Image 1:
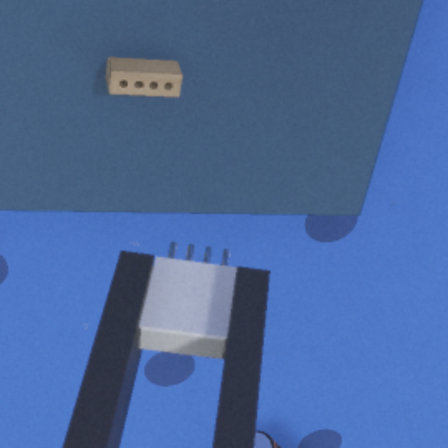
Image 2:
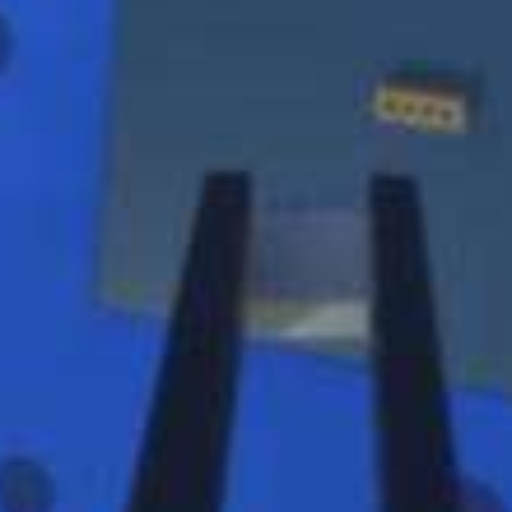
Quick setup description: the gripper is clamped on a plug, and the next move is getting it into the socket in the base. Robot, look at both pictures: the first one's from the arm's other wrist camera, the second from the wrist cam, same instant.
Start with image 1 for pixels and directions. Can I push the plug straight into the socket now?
No. Tilt the plug's back end 14 deg right and 13 deg to the far side, pivoting on its tip. Roll it 3 deg clockwise, as seen from its back end. Move the plug 1.1 mm left. Then push it straight in.
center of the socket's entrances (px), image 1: x=146, y=85
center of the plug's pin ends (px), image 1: x=200, y=247
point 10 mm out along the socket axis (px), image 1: x=155, y=118
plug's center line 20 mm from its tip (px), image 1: x=185, y=326
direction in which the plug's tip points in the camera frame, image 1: [0.01, -0.57, 0.82]
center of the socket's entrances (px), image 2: x=417, y=109
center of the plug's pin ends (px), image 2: x=311, y=199
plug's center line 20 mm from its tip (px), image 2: x=307, y=296
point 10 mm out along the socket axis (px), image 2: x=399, y=127
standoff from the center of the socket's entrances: 43.2 mm
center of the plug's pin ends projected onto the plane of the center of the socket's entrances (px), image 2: x=409, y=108
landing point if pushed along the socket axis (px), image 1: x=153, y=86
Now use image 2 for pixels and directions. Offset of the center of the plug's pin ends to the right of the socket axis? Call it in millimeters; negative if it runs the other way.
-1.1
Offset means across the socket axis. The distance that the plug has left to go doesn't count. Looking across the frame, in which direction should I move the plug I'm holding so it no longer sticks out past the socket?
To the right.
